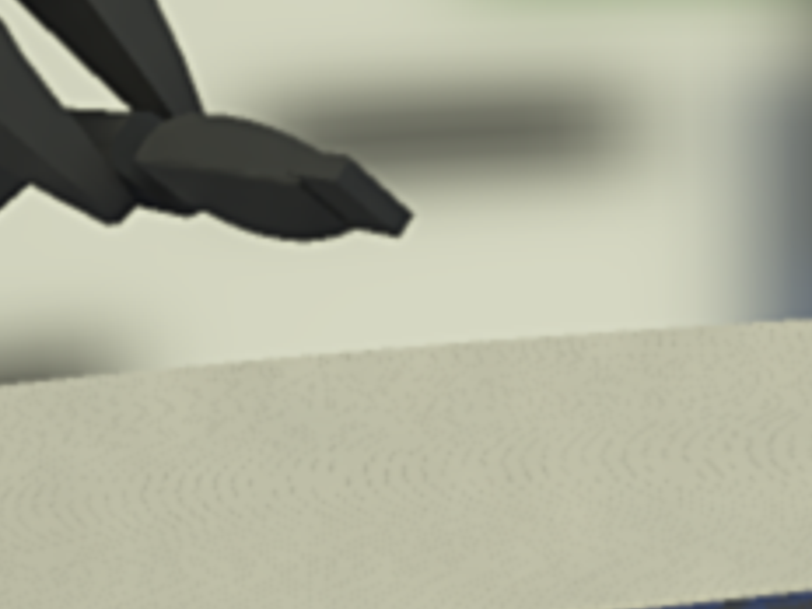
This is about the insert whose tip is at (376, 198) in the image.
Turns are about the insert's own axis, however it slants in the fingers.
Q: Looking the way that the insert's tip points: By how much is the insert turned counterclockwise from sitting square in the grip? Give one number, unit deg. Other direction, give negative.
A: -17
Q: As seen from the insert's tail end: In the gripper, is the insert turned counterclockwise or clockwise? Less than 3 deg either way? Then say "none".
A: clockwise
